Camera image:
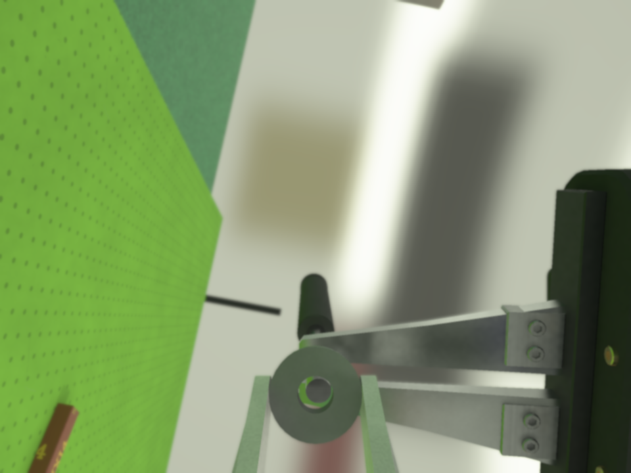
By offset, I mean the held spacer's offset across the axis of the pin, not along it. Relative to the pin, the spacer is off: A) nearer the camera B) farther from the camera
A
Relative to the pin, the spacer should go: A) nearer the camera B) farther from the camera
B
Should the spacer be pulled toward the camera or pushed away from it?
pushed
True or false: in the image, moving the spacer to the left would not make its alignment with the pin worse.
False
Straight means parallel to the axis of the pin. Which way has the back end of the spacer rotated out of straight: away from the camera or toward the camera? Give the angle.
Toward the camera, 17°
